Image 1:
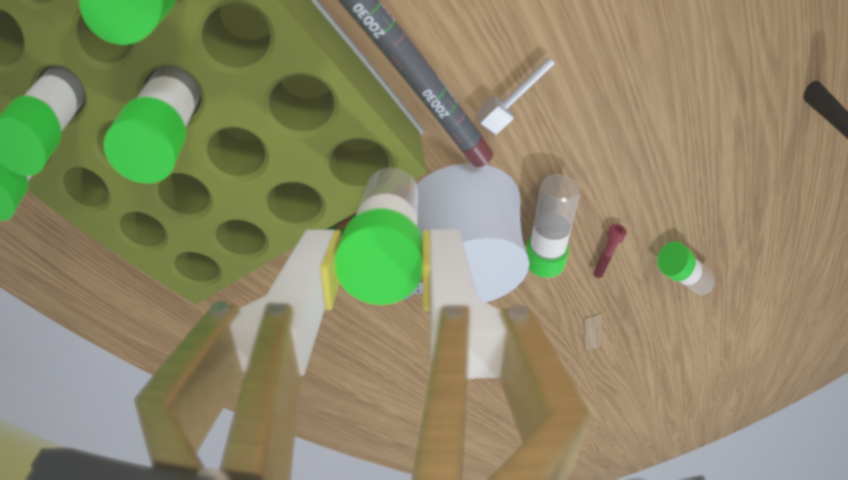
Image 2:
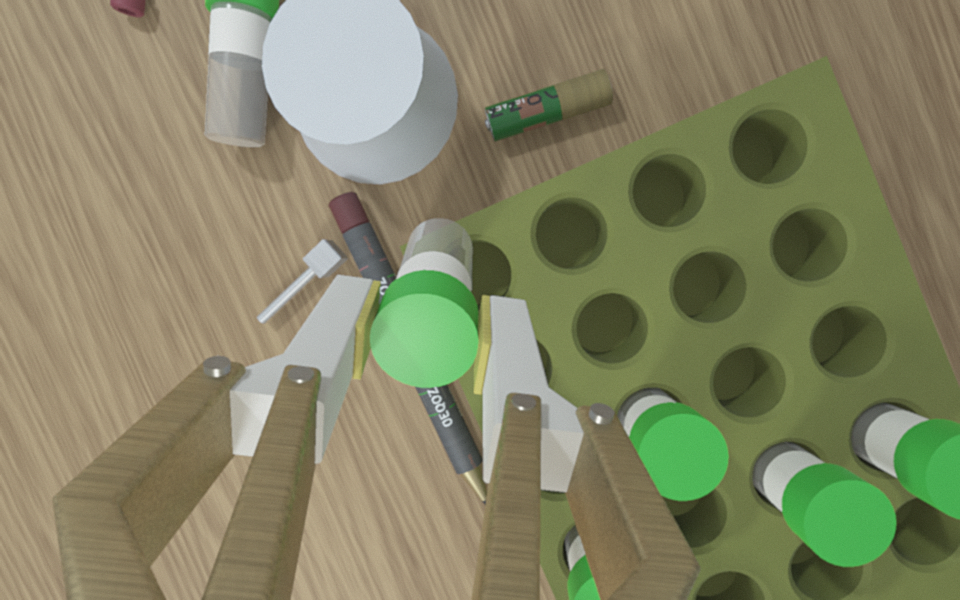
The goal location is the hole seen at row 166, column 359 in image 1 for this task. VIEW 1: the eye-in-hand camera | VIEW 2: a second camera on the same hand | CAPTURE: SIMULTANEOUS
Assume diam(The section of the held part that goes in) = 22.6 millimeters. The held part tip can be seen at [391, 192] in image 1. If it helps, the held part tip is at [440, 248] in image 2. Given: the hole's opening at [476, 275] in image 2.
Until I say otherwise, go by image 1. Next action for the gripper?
Tilt the held part's back end 6° right and 22° farther from the camera, pivoting on its tip. Move the held part 14 mm left and 8 mm closer to the camera. Then slide it straight in.
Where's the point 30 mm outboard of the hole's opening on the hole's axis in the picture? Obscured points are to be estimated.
[359, 215]
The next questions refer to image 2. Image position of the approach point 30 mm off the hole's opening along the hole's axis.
[470, 277]
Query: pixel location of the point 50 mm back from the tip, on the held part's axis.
[429, 313]
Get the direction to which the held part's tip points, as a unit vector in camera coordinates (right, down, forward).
[0.00, -0.44, 0.90]
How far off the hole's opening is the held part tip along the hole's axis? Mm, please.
9 mm
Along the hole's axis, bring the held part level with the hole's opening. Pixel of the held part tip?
[443, 248]
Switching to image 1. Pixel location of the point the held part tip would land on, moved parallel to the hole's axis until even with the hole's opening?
[390, 178]
